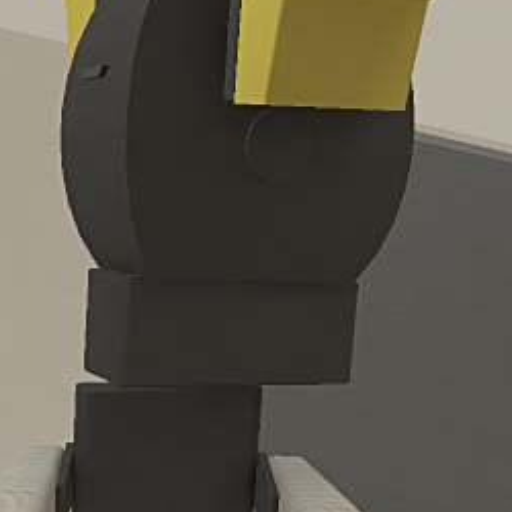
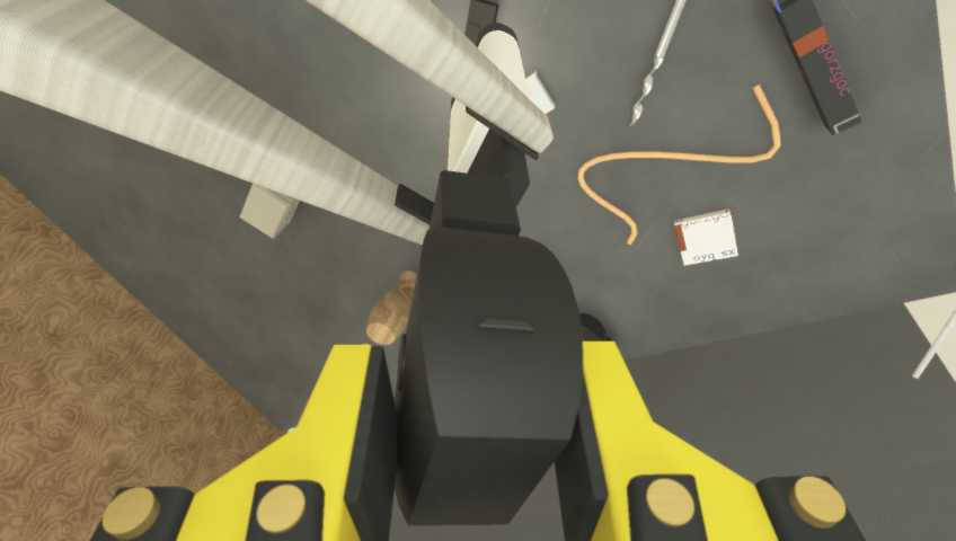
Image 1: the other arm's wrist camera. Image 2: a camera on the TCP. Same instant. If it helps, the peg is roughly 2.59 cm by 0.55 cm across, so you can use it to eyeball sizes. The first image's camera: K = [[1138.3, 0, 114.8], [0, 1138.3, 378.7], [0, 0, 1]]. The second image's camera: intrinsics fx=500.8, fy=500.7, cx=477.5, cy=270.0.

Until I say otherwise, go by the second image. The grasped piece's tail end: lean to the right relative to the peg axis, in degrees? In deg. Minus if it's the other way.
4
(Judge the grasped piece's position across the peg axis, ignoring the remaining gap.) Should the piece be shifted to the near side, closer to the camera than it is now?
Yes
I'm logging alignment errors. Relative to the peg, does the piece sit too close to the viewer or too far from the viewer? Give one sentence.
It sits too far from the viewer.
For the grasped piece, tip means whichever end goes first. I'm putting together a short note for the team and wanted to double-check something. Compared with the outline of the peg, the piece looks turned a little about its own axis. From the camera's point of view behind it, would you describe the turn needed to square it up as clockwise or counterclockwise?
Clockwise
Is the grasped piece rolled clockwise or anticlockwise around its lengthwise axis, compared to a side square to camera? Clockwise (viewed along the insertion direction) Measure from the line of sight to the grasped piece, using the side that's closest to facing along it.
Clockwise
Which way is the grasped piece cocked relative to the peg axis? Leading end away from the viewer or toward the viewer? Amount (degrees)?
3 degrees toward
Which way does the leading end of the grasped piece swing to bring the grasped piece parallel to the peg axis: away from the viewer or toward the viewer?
Away
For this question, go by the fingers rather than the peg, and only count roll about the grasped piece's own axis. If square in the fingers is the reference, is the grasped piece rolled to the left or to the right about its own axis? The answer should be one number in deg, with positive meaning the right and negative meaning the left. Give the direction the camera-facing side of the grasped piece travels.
13
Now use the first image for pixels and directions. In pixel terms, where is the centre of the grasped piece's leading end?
[217, 377]
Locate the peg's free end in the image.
[169, 386]
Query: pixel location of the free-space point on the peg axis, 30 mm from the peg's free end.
[182, 164]
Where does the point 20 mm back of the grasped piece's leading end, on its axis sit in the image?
[228, 225]
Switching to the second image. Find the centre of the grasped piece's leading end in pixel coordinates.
[459, 241]
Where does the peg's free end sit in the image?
[491, 223]
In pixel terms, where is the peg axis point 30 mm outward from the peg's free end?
[498, 335]
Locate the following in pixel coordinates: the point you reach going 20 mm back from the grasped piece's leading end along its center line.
[465, 317]
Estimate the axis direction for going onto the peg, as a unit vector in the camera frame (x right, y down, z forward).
[-0.01, -0.67, 0.74]
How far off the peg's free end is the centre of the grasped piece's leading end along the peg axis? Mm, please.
2.6 mm
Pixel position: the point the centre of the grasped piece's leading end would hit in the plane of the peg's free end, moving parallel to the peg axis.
[459, 233]
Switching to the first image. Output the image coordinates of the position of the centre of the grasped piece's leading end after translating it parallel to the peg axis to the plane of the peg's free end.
[216, 396]
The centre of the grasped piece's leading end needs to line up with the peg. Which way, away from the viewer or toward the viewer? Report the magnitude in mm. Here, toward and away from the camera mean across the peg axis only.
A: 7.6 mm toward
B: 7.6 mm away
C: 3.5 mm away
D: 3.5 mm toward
C
